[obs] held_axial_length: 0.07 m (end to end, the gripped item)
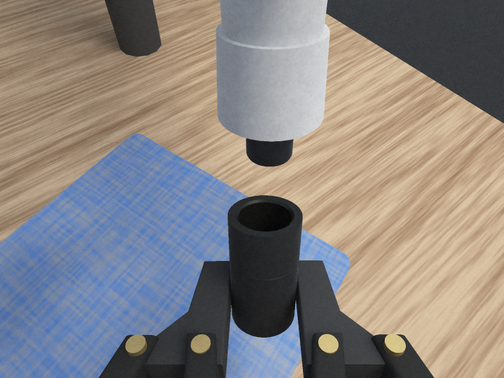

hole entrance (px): (265, 214)
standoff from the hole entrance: 12.6 mm
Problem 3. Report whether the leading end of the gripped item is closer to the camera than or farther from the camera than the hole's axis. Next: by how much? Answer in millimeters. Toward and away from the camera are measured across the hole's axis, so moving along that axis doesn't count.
9.9 mm farther
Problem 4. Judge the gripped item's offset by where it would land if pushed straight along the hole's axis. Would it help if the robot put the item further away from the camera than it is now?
No
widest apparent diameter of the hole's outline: 53 px
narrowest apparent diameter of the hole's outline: 30 px
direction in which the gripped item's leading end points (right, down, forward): [0.01, 0.74, 0.67]
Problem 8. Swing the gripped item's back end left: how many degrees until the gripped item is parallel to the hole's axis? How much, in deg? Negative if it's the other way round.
0.0
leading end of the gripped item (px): (269, 153)
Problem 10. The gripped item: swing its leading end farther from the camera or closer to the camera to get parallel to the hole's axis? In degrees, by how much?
12.6 degrees closer
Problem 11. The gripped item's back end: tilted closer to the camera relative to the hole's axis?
yes
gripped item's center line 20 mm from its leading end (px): (271, 80)
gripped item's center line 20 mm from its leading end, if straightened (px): (271, 73)
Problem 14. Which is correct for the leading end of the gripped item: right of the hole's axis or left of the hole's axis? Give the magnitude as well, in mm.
0.7 mm right
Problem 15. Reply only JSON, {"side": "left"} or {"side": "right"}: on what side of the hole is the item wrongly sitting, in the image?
{"side": "right"}
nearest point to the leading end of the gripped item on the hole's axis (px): (265, 169)
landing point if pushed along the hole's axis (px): (268, 194)
